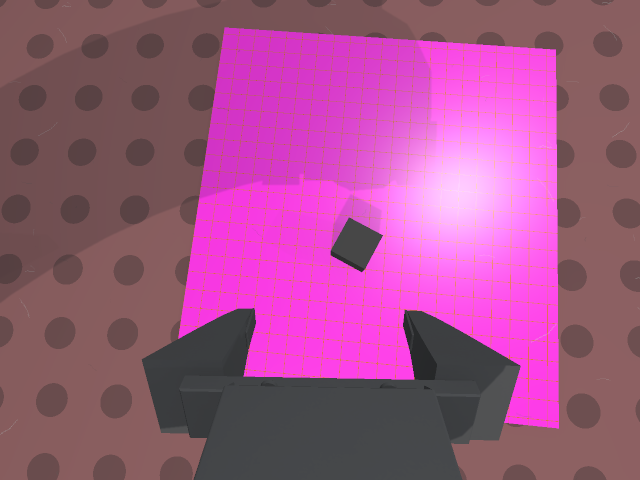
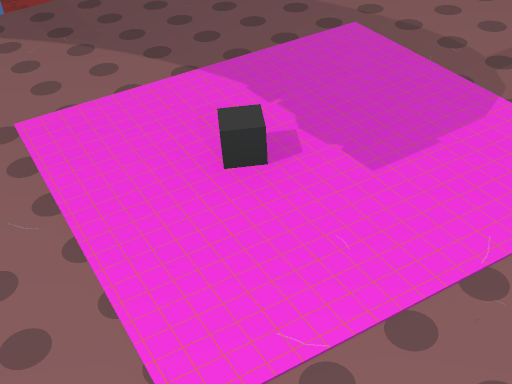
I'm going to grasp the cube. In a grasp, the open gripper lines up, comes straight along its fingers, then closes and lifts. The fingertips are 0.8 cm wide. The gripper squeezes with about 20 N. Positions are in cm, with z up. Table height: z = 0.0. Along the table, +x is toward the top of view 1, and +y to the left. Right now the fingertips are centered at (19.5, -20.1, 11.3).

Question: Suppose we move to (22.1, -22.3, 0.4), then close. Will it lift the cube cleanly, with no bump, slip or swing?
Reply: No

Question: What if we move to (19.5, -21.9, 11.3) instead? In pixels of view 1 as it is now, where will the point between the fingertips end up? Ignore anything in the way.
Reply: (373, 316)

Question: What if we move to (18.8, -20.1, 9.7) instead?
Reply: (329, 330)

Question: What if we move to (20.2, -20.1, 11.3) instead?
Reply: (329, 299)

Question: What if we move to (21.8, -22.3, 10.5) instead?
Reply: (378, 264)

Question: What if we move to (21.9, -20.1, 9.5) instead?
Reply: (329, 264)

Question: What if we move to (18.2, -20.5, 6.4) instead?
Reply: (336, 337)

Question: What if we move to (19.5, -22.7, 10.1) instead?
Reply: (387, 315)

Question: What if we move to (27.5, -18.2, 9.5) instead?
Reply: (290, 150)
